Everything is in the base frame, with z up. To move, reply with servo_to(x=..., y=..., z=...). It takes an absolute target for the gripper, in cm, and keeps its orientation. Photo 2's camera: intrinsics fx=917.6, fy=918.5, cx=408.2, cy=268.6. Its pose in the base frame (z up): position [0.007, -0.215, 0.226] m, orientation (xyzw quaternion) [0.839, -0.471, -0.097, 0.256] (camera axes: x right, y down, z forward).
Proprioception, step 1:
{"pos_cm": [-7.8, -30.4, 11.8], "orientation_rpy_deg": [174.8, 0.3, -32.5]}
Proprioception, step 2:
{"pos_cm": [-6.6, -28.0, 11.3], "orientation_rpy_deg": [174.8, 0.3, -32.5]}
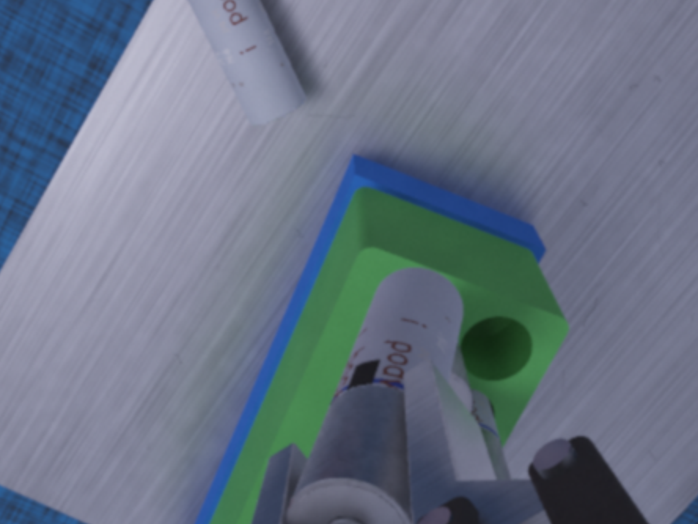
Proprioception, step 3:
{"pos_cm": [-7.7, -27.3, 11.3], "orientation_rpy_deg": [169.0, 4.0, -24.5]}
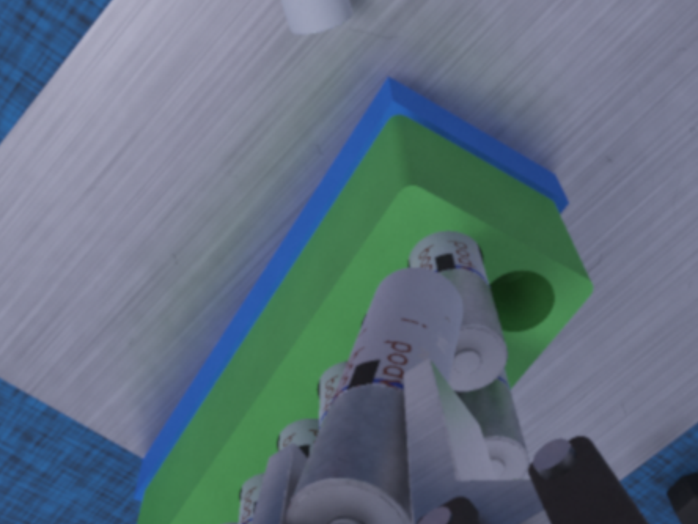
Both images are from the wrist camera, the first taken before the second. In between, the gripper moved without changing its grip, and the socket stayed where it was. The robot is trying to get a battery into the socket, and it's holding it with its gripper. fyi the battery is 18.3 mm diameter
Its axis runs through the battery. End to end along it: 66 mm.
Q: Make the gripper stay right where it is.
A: servo_to(x=-7.7, y=-27.3, z=11.3)
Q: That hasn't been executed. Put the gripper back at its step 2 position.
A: servo_to(x=-6.6, y=-28.0, z=11.3)
